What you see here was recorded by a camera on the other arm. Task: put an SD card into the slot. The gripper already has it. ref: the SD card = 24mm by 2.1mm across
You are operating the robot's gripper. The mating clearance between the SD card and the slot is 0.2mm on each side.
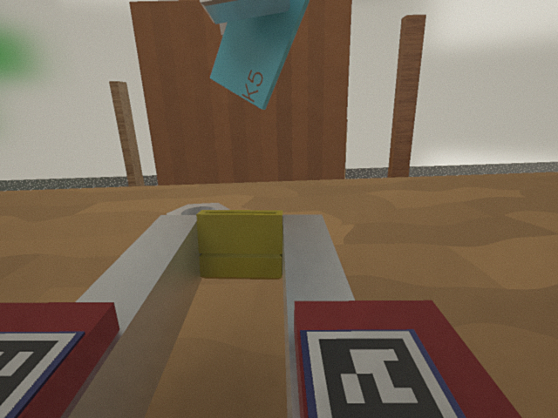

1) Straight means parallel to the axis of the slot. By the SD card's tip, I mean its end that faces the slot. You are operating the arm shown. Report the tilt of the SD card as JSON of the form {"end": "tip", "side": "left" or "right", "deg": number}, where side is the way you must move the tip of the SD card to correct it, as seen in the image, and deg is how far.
{"end": "tip", "side": "right", "deg": 22}
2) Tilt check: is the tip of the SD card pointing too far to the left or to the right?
left
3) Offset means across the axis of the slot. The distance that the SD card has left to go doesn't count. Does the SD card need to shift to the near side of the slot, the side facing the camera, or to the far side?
near
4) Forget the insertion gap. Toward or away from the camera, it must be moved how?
Toward the camera
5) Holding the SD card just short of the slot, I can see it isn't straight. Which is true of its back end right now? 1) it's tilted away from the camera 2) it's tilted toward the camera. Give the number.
2
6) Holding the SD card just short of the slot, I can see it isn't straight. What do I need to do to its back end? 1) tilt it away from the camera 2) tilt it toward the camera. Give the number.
1
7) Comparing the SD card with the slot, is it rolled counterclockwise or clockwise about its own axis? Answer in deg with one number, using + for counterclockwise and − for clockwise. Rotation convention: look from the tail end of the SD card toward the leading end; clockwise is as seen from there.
-30
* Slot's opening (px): x=240, y=212
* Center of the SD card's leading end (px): x=236, y=93
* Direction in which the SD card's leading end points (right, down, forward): [-0.40, 0.82, 0.42]
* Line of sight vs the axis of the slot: 77 degrees
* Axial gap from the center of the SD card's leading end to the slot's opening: 39 mm
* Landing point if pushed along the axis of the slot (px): x=239, y=209
